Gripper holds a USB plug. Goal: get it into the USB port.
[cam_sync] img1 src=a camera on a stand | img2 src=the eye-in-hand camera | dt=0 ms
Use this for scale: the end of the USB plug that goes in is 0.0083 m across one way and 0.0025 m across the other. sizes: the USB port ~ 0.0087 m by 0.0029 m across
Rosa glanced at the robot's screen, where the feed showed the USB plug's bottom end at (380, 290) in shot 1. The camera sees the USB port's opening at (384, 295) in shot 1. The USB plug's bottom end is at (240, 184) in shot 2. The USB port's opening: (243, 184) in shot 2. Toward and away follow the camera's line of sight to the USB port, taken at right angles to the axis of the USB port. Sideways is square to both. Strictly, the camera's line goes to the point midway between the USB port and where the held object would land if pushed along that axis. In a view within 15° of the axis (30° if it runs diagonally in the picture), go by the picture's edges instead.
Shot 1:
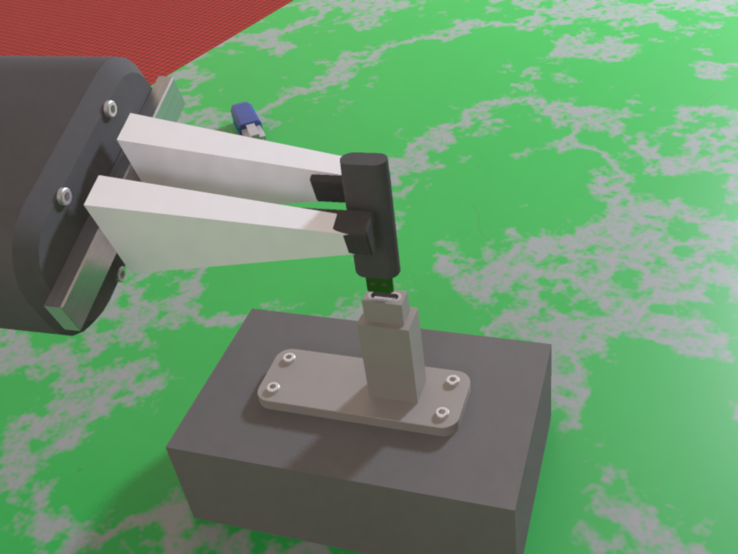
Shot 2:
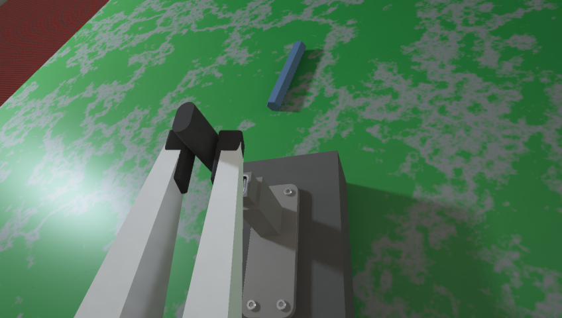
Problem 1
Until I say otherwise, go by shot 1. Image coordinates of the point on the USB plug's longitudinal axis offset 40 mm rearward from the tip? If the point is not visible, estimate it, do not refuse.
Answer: (365, 174)

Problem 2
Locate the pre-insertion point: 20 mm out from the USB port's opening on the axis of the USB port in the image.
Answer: (376, 242)

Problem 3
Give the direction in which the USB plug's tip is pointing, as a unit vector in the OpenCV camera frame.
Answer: [0.11, 0.80, 0.59]

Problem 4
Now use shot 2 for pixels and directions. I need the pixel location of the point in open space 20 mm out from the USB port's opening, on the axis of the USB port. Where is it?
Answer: (223, 158)

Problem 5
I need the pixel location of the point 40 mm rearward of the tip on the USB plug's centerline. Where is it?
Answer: (191, 125)

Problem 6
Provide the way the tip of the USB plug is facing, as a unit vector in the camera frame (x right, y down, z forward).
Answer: [0.31, 0.57, 0.76]

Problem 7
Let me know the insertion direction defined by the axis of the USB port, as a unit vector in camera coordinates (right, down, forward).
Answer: [0.28, 0.57, 0.77]

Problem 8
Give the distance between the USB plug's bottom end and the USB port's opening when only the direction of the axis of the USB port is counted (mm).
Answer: 2 mm

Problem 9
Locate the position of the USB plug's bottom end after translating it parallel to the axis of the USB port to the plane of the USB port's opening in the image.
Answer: (242, 186)

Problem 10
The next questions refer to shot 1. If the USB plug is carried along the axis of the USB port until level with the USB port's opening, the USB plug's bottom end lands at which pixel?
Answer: (381, 295)

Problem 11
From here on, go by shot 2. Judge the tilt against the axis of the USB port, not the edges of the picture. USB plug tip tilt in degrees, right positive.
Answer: 2

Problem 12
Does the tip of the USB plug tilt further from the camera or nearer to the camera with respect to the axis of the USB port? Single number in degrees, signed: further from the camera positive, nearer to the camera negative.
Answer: -1

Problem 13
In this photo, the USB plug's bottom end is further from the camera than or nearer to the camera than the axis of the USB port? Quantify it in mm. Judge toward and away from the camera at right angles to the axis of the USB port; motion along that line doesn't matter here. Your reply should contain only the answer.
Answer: Nearer, 1 mm

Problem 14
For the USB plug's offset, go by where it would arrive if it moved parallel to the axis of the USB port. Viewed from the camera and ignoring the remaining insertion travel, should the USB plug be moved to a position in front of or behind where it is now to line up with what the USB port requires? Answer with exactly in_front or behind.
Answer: behind
